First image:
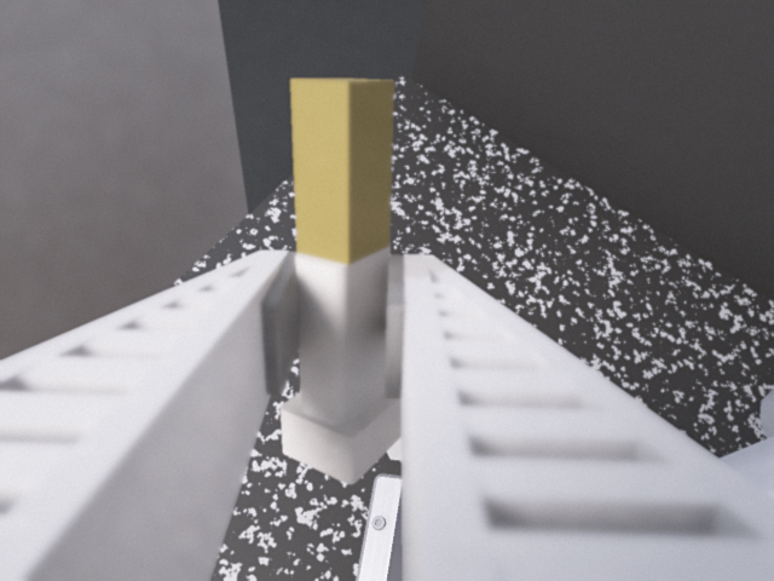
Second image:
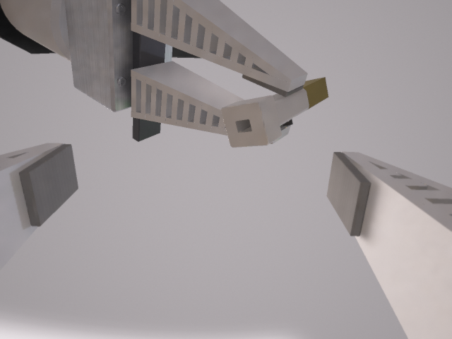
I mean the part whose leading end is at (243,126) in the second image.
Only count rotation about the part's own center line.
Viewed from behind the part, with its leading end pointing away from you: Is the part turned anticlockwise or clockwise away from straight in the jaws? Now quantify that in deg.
Clockwise, 31 degrees
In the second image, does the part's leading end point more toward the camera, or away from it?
Toward
